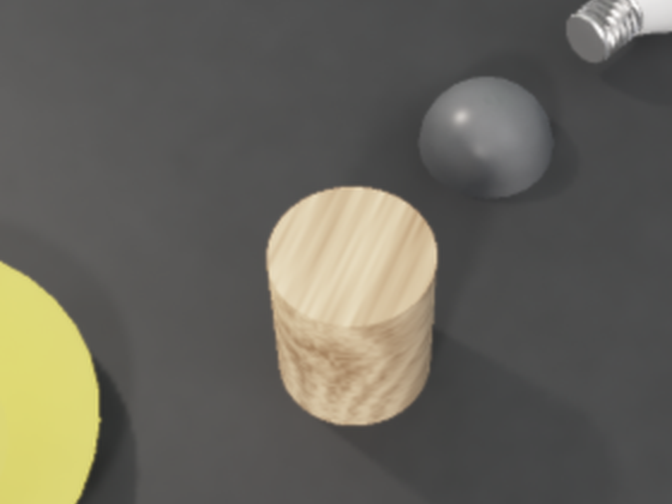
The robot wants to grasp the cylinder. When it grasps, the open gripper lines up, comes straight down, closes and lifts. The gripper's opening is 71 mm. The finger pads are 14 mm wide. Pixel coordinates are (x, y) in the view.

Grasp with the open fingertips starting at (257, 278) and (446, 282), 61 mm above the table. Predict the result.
It's held firmly, and lifts cleanly.
